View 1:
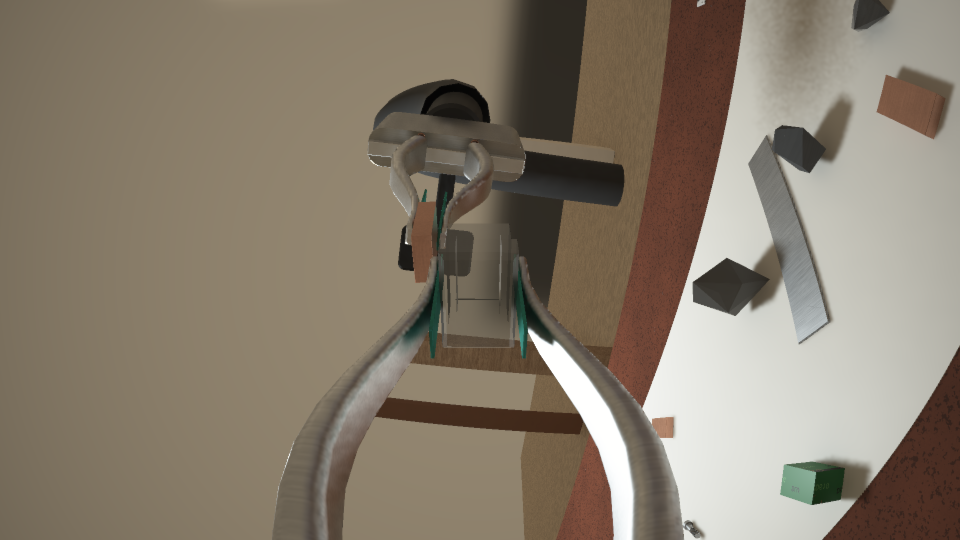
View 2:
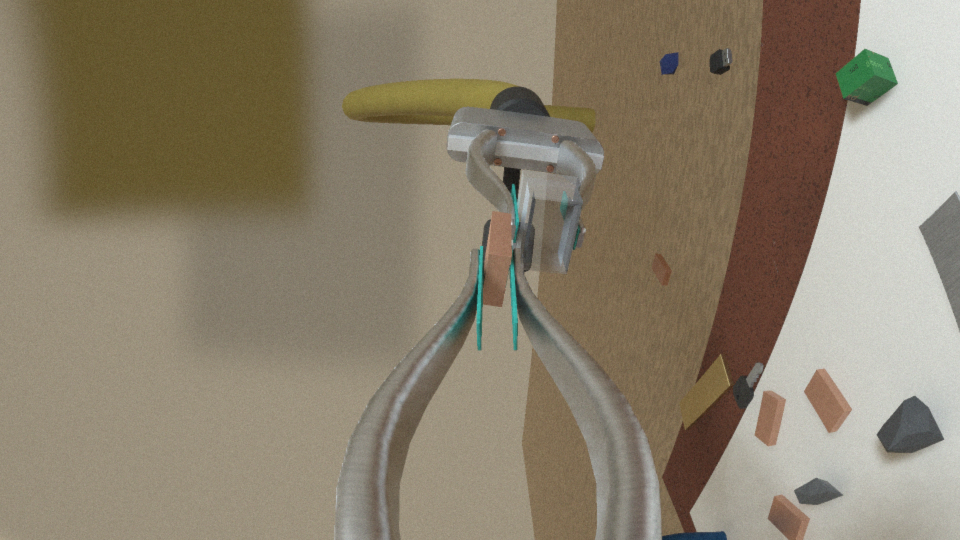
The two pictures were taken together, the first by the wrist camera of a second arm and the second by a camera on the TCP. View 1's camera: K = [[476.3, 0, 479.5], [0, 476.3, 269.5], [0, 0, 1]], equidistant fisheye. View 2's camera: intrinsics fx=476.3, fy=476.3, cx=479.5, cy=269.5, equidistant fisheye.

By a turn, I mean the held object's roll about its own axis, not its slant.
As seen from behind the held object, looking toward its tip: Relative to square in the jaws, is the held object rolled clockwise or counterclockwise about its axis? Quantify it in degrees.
clockwise, 9 deg
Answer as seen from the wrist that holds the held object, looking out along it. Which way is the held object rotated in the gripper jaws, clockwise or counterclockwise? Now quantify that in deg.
clockwise, 9 deg
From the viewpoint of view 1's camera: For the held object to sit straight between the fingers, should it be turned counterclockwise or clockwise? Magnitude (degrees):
clockwise, 9 deg
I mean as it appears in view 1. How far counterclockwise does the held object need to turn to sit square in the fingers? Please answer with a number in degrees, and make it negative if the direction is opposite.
-9
